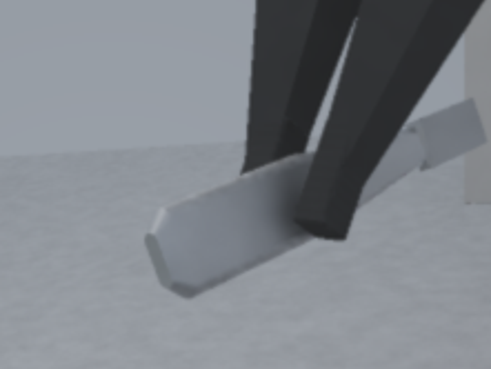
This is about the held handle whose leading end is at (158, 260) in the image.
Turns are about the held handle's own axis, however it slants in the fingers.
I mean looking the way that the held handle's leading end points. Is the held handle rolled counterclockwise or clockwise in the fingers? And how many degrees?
19° clockwise
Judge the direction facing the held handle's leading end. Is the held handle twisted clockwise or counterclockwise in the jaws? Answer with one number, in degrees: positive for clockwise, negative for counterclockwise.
-19
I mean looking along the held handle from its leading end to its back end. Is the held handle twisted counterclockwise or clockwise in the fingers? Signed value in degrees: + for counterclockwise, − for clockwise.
+19
